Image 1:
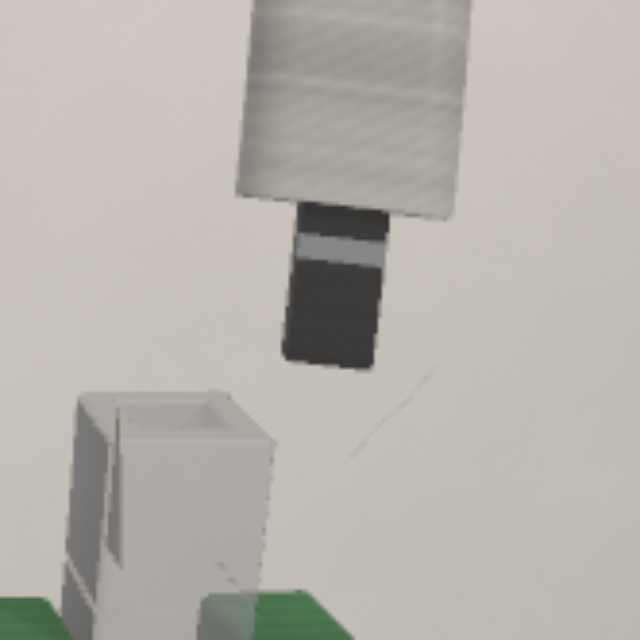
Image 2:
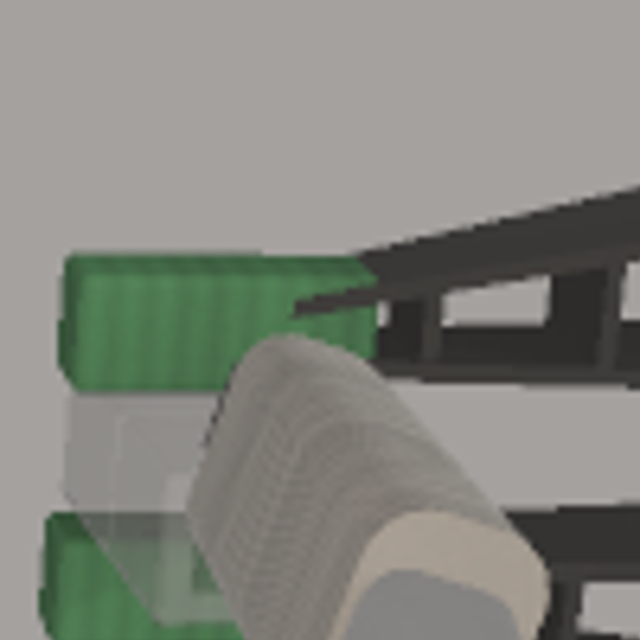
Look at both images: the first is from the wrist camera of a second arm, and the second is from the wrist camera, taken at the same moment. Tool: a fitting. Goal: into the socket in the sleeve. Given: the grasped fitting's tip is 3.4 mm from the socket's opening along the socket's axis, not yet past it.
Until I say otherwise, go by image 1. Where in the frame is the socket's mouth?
(174, 413)

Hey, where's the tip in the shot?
(325, 363)

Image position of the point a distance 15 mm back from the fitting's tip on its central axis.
(348, 149)

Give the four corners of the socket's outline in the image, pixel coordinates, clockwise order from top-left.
(117, 400), (205, 399), (231, 427), (140, 428)

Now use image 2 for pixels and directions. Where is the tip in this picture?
(259, 415)

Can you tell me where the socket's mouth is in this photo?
(239, 549)

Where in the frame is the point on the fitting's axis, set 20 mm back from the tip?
(311, 493)

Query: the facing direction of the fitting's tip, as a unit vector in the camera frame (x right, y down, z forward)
[-0.01, -0.22, 0.98]

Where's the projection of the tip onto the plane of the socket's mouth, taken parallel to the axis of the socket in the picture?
(243, 399)

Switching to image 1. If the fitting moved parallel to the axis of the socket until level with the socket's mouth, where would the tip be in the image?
(320, 409)

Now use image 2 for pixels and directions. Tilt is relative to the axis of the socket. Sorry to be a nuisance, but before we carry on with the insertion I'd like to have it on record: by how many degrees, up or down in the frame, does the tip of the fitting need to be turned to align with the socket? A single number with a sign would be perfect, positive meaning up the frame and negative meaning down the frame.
+6°

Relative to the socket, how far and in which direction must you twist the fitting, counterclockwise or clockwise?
Twist it 17° counterclockwise.

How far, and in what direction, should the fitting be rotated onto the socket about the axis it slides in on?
17 degrees counterclockwise

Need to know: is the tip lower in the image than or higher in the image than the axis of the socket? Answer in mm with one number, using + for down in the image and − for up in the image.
-11.3

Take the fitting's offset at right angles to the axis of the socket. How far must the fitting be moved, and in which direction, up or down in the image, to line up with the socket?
11.3 mm down

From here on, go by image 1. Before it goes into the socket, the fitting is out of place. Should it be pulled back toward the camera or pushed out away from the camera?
Pulled back

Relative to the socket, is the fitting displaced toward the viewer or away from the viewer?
Away from the viewer

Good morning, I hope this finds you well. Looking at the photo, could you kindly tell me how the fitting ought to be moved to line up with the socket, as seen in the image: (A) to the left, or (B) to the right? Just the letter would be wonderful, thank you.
A

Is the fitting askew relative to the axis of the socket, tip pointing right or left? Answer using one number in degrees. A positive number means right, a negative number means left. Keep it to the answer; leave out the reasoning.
-2
